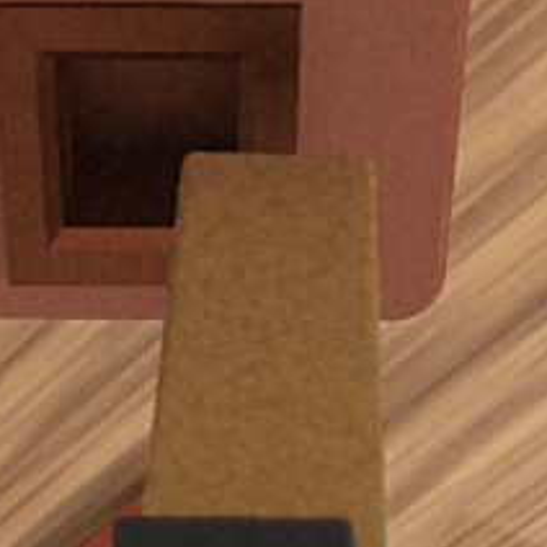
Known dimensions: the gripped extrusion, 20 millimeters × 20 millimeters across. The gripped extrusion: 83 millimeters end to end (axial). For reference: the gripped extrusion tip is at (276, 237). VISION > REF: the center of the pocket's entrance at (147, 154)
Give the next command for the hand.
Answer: Tilt the gripped extrusion's back end 2° right and 4° towards the camera, pivoting on its tip. Move the gripped extrusion 15 mm left. Then slide it straight in.
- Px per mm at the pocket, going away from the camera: 8.1
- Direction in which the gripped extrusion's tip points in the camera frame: [0.04, -0.69, 0.73]
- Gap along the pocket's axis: 19 mm
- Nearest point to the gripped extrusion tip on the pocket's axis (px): (141, 233)
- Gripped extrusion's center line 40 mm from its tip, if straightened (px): (285, 450)
